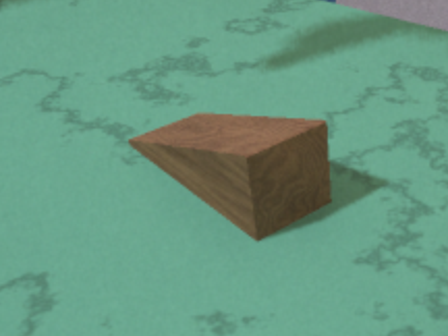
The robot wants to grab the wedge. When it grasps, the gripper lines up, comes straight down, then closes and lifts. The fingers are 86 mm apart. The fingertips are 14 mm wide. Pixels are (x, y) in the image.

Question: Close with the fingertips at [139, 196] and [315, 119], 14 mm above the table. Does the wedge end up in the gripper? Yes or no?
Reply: Yes
